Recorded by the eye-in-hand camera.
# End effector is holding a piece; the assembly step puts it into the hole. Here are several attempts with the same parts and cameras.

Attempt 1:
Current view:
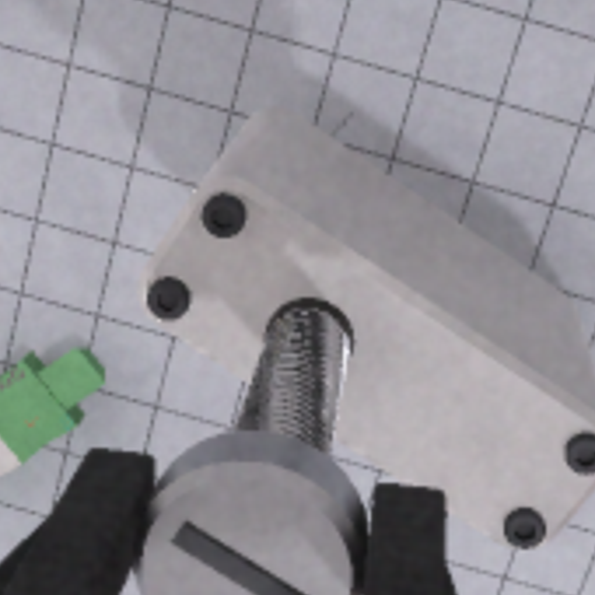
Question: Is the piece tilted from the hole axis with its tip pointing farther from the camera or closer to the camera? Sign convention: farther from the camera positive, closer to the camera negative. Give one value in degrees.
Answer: 0.0

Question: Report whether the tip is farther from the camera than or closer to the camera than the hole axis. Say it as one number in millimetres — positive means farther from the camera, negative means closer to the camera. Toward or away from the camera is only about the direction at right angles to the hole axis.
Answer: 0.0

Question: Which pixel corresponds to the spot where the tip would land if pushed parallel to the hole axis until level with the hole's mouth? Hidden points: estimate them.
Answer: [309, 340]

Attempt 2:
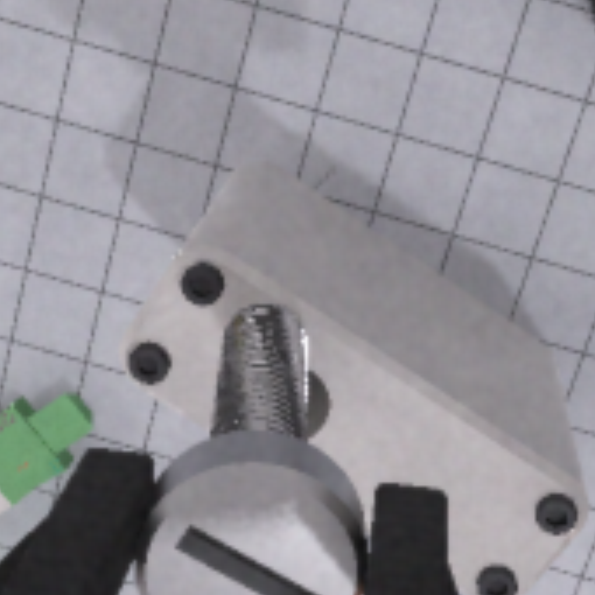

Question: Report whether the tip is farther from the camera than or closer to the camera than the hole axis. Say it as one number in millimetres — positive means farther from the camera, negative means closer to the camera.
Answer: -10.2

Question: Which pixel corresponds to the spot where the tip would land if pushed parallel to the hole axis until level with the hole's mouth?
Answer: [268, 329]

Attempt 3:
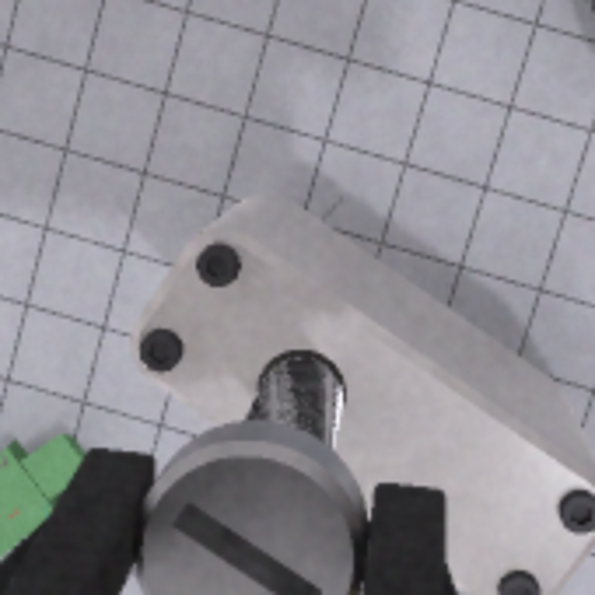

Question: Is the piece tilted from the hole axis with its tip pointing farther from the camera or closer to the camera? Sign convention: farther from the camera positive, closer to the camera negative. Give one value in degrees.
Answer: 0.0

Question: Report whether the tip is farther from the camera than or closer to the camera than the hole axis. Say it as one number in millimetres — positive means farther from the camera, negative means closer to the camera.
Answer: 0.2

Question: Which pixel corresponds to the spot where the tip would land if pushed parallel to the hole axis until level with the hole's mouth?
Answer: [302, 395]

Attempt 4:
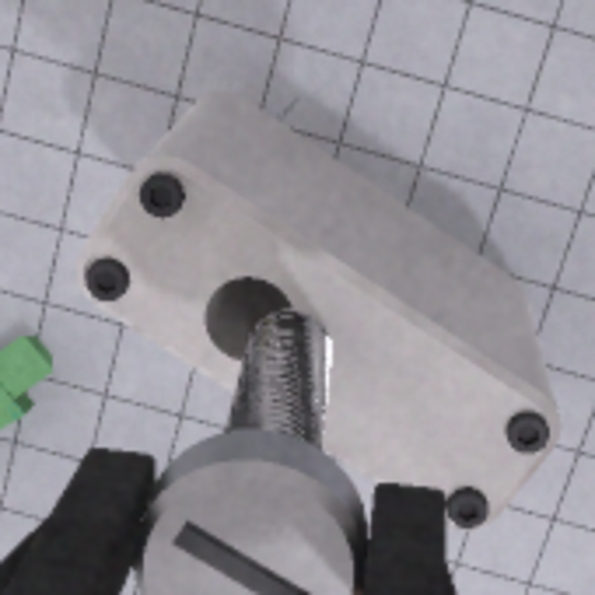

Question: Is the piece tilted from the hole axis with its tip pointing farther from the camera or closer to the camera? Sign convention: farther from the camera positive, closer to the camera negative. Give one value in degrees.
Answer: 0.6

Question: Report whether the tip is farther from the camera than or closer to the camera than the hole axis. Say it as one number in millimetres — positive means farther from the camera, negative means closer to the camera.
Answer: 1.4

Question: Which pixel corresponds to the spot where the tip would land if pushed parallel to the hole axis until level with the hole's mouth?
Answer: [291, 341]

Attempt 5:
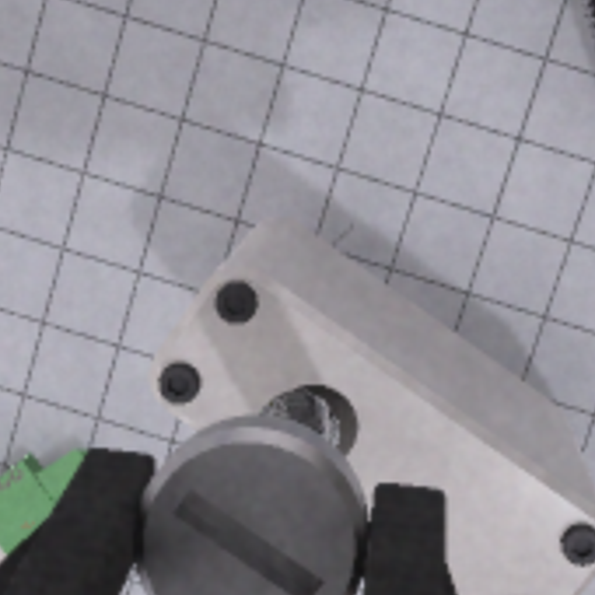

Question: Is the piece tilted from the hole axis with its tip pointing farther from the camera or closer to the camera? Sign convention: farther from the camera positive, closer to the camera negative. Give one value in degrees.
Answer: 6.8

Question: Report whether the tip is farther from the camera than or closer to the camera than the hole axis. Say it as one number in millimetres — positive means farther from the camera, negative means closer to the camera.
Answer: -0.8

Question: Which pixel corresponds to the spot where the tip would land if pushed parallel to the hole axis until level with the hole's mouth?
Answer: [301, 417]

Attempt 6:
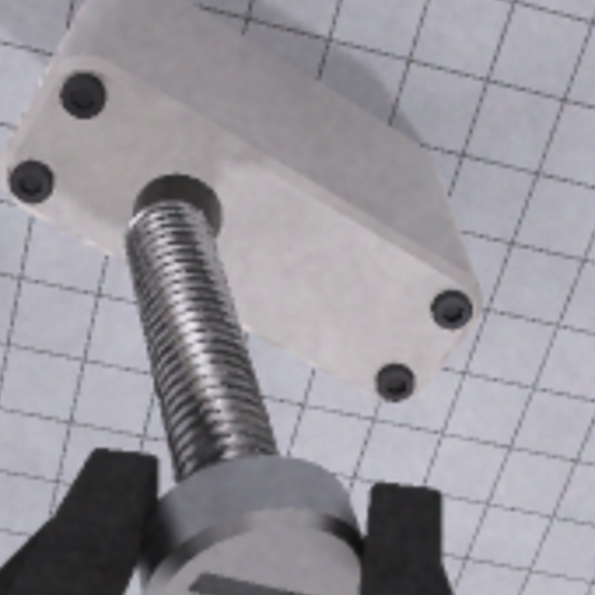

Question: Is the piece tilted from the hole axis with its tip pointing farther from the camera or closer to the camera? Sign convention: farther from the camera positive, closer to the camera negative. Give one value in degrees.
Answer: -10.5

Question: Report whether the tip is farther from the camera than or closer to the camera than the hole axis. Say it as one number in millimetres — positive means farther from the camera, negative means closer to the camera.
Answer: -2.3

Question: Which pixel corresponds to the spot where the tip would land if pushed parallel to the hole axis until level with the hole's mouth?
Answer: [172, 200]
